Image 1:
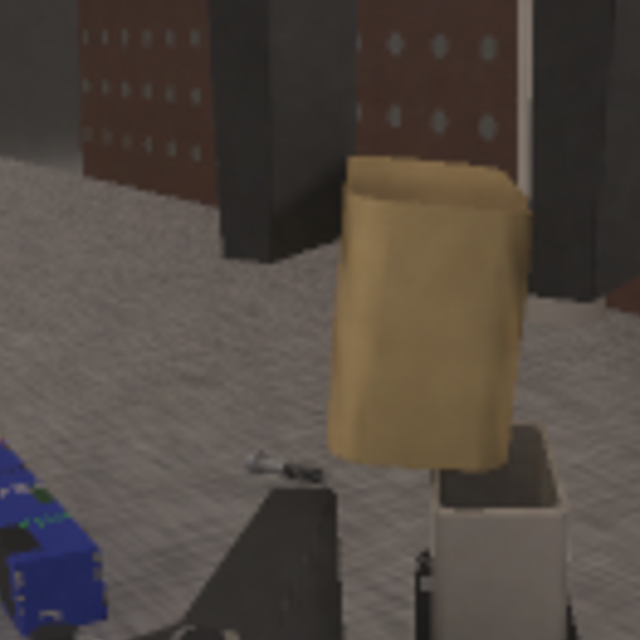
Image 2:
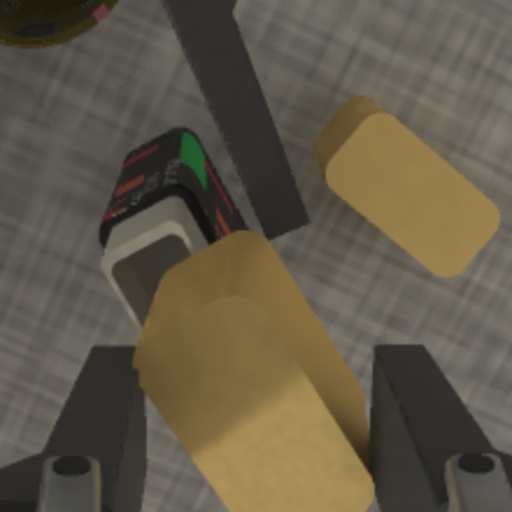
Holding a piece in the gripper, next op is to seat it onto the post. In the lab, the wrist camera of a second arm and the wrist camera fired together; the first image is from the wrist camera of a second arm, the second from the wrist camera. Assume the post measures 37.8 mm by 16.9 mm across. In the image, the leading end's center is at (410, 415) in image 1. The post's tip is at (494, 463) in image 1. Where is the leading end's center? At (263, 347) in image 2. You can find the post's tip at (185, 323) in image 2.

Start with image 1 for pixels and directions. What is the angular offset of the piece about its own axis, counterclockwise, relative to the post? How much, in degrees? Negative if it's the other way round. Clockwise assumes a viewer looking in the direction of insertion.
3.7
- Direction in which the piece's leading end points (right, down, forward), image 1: [-0.12, 0.95, 0.28]
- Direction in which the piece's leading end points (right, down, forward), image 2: [0.07, -0.34, 0.94]
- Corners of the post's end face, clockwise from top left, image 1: (430, 420), (545, 420), (571, 515), (431, 516)
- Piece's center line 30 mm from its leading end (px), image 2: (257, 422)
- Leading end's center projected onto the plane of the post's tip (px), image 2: (262, 340)
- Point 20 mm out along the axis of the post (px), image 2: (183, 363)
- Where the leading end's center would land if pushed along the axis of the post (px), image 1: (411, 440)

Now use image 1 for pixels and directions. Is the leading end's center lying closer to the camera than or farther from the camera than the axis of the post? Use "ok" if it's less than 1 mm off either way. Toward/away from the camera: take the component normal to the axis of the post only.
Farther

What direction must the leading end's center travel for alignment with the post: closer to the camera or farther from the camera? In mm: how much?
Closer, 9.7 mm

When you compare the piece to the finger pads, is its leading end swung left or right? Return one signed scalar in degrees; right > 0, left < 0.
-4.2

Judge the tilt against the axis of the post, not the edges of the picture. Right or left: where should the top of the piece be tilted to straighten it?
left

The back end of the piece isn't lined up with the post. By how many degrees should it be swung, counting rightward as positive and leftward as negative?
-5.7°

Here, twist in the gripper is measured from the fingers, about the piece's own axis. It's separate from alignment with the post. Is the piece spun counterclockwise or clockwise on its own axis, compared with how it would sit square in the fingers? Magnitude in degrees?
Counterclockwise, 32.0 degrees
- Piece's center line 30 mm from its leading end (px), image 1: (432, 202)
